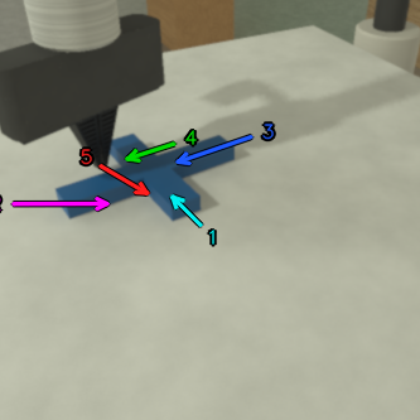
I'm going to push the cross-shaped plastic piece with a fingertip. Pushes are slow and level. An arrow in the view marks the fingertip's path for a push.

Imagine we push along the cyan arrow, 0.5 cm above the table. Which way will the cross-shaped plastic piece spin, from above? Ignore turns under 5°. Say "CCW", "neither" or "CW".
neither
